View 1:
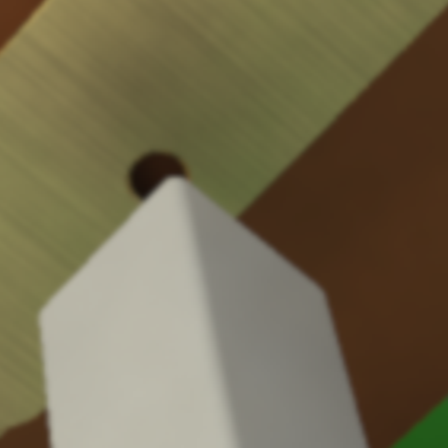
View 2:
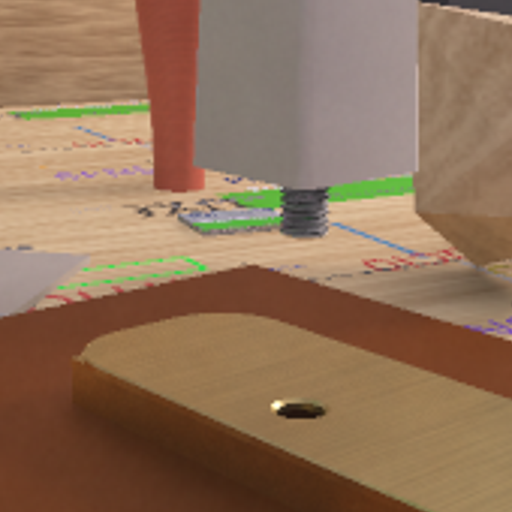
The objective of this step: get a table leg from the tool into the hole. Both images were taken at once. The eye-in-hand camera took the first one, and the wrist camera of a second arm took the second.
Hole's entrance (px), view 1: (158, 180)
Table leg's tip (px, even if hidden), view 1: (174, 269)
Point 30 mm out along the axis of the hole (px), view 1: (175, 272)
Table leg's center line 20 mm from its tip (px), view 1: (188, 345)
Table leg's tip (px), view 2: (304, 233)
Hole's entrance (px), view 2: (300, 408)
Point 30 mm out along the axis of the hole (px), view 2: (304, 229)
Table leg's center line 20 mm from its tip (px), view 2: (306, 108)
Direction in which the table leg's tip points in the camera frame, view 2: [-0.02, 0.98, 0.21]
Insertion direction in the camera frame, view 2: [-0.02, 0.98, 0.21]
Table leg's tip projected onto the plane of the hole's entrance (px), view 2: (300, 408)
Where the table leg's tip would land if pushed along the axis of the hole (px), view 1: (158, 180)
